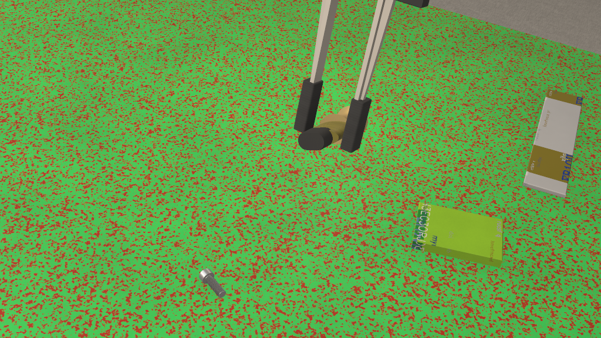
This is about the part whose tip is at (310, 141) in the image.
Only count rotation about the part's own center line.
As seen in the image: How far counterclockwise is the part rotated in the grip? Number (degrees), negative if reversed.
22
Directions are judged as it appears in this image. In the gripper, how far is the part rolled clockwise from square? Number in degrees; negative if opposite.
-22
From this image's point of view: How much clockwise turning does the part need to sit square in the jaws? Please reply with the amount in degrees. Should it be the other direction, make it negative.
22
